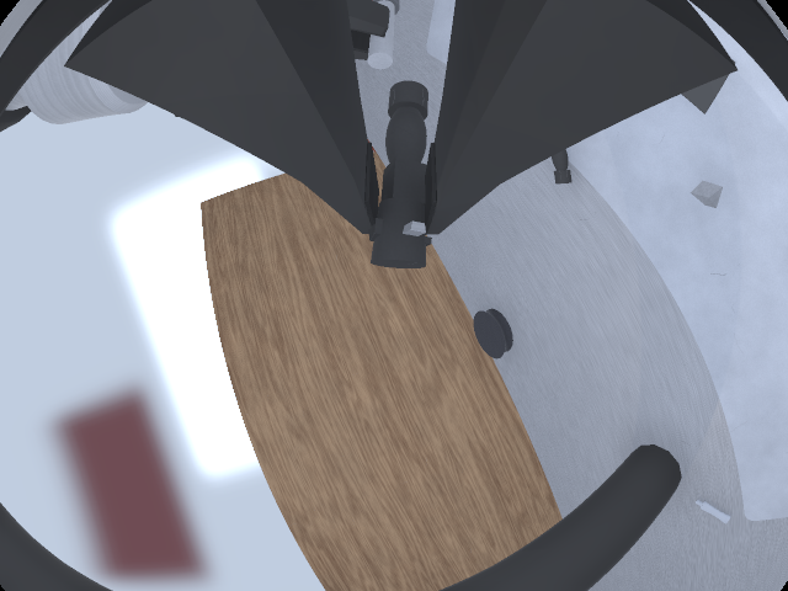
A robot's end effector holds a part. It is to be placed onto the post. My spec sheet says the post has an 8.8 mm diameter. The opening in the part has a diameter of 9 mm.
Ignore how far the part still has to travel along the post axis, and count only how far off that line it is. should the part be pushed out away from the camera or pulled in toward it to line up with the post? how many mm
pulled in toward the camera, 7 mm
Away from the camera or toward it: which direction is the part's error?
Away from the camera.
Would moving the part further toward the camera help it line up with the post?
Yes
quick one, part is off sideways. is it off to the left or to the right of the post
to the right
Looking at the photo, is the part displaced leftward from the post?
No
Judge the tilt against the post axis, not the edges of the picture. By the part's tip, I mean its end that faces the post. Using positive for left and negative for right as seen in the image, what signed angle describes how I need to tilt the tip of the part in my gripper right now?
2°
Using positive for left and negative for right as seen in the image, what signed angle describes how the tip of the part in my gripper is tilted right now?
-2°
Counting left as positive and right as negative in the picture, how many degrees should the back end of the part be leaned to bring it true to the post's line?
-2°
